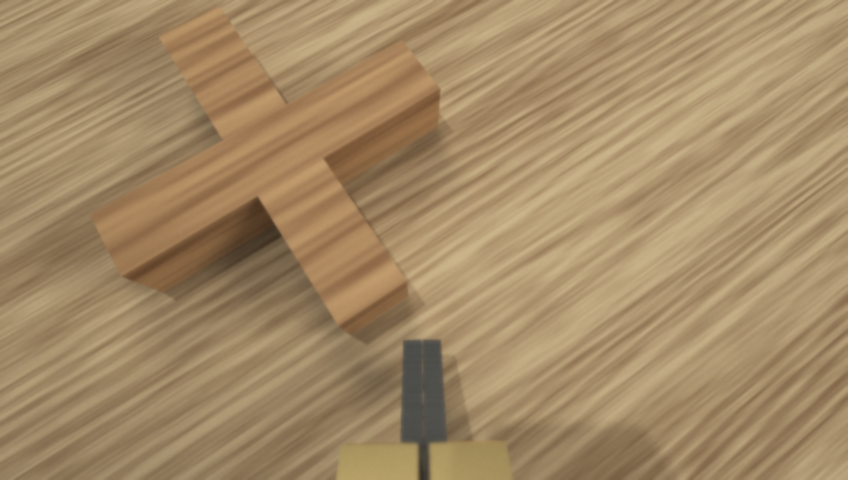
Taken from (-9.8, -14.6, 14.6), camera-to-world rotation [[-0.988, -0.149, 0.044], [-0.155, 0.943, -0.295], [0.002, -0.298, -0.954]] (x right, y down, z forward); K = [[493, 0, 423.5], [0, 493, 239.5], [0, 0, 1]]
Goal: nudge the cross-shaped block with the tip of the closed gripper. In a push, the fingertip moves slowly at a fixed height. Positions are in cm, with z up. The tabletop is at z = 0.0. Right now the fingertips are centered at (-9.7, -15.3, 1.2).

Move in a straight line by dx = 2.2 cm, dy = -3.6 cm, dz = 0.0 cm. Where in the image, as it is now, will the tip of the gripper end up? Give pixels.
(366, 224)

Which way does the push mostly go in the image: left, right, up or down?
up

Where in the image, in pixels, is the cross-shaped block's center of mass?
(282, 165)

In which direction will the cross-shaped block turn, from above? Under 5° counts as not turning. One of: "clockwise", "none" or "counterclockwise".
counterclockwise
